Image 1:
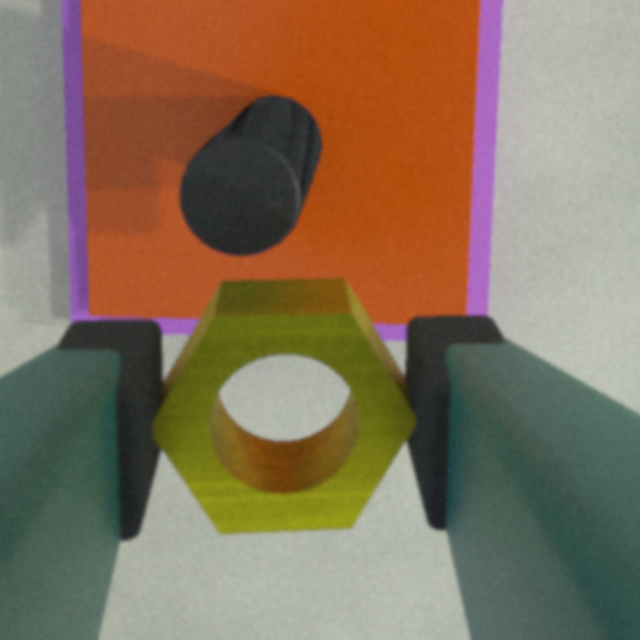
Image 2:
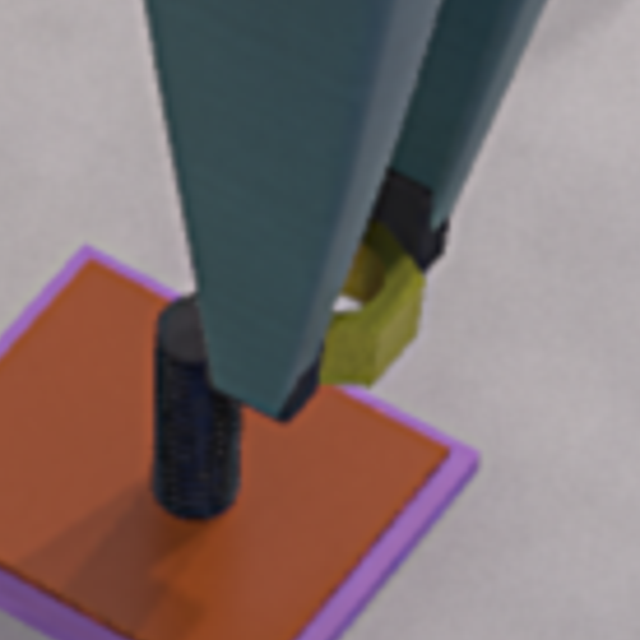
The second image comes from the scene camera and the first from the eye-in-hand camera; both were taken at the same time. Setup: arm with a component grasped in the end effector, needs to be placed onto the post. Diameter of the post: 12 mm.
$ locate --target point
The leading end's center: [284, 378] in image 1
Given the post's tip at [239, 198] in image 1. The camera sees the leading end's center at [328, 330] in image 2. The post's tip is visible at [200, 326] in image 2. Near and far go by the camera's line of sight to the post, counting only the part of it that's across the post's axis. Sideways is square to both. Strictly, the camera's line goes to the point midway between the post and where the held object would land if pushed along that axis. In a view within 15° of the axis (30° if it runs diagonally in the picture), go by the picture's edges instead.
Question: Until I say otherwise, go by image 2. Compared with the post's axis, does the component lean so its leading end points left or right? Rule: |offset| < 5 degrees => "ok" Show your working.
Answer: Leading end at [328, 330]
10 mm back along its center line: [336, 274]
If it were straight, that would be at [331, 279]
The difference has a component of 4.2 px right
At about 8.15 px/mm, that's 4.2 / 8.15 = 0.5 mm
Its back end leans asin(0.5 / 10) = 3° that way, so its leading end points left
So: ok

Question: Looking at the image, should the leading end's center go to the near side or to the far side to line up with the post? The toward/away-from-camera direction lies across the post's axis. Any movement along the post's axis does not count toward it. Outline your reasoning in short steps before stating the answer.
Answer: Image 2: leading end at [328, 330], post at [200, 326]
Image 1: leading end at [284, 378], post at [239, 198]
Let g be the gap along the axis, d the offset away from image 2's camera, and s the offset to the right in image 2
s ≈ 16.0 mm
In image 2 it looks -0.1 mm out along the axis: 0.63 g + 0.78 d - 0.01 s = -0.1
In image 1 it looks 11.6 mm out along the axis: 0.25 g - 0.87 d + 0.43 s = 11.6
Solving: g = 5.0 mm, d = -4.0 mm
So: far side

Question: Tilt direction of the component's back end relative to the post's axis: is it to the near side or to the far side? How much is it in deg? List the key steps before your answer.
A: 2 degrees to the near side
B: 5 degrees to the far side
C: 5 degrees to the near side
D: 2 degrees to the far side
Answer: Leading end at [328, 330]
10 mm back along its center line: [336, 274]
If it were straight, that would be at [331, 279]
The difference has a component of 5.0 px to the far side
At about 6.25 px/mm, that's 5.0 / 6.25 = 0.8 mm
Its back end leans asin(0.8 / 10) = 5° that way, so its leading end points to the near side
So: B
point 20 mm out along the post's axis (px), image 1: [202, 254]
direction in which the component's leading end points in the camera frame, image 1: [-0.09, -0.20, 0.98]
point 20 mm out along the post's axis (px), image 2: [204, 223]
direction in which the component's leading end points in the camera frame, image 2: [-0.02, 0.64, 0.77]
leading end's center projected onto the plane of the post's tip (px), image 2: [327, 356]
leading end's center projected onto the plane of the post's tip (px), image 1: [289, 358]
